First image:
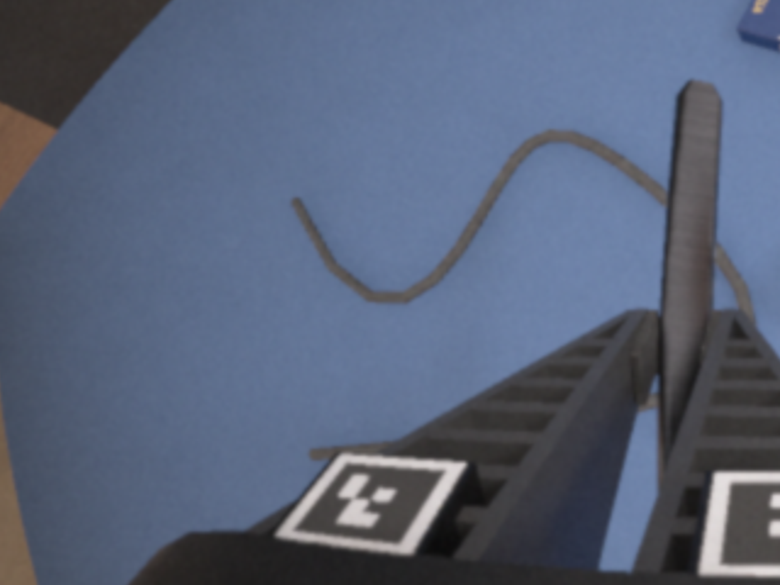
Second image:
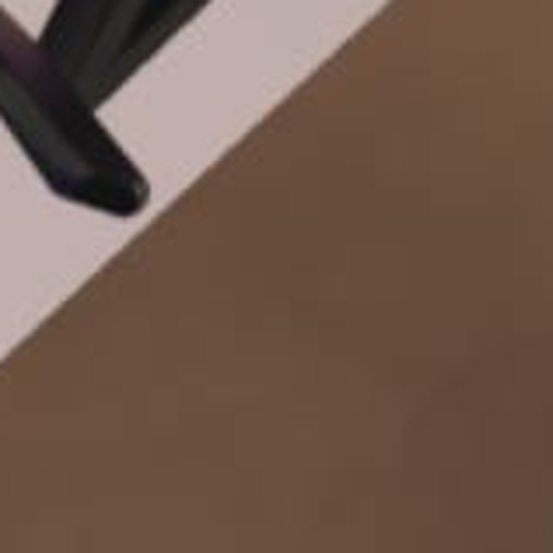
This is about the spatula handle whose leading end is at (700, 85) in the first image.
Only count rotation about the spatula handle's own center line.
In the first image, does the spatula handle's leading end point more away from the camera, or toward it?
Away

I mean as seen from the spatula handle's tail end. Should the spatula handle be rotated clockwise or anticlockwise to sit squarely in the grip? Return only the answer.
Anticlockwise

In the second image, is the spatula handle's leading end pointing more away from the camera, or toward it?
Toward
